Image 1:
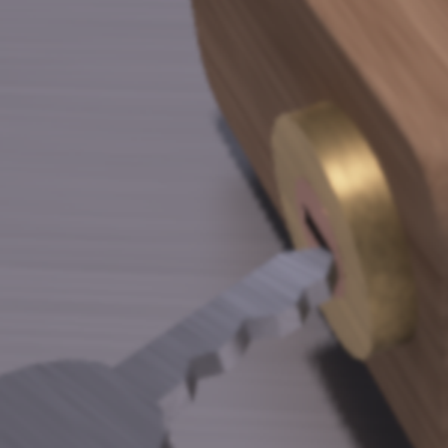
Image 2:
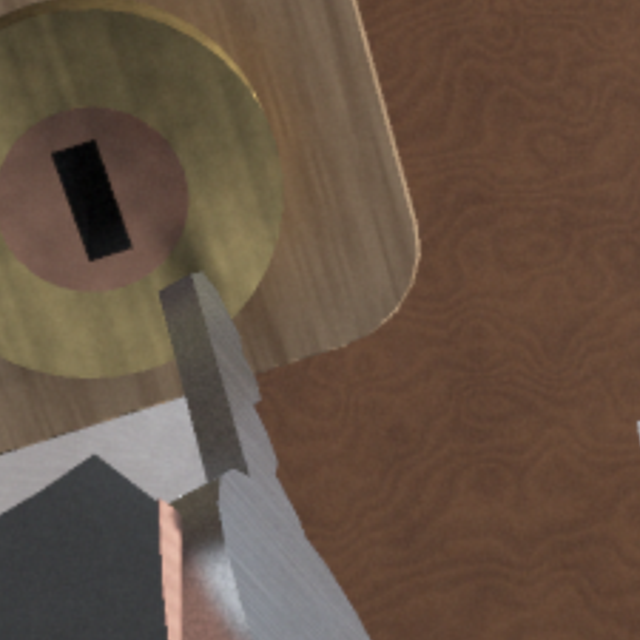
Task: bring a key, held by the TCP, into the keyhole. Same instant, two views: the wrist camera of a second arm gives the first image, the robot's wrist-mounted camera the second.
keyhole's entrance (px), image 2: (92, 201)
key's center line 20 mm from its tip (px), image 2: (250, 487)

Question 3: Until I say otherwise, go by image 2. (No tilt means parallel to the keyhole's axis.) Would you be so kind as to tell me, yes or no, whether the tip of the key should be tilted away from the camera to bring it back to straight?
Yes

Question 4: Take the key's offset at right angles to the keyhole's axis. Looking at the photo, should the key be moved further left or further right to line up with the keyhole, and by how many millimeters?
Further left, 6.6 mm

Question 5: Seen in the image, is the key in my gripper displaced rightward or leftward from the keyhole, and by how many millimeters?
Rightward, 6.6 mm
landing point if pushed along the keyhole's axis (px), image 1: (347, 255)
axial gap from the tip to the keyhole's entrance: 2.0 mm
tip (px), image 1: (329, 261)
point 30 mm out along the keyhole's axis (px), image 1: (50, 332)

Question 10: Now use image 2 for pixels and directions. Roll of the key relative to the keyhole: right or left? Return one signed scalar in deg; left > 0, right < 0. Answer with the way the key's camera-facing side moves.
+14
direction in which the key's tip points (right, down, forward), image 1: [0.72, -0.47, 0.51]
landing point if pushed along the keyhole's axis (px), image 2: (192, 281)
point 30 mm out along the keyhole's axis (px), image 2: (98, 365)

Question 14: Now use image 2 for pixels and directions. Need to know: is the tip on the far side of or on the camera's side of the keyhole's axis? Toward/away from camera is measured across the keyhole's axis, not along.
far side

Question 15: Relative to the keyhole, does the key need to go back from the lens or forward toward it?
Forward toward the lens, 7.2 mm.
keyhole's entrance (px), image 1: (319, 237)

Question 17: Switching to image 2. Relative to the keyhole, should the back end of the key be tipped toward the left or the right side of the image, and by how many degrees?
Toward the left side, 4 degrees

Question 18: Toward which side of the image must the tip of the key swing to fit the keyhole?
Right
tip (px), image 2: (194, 291)
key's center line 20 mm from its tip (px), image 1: (172, 371)
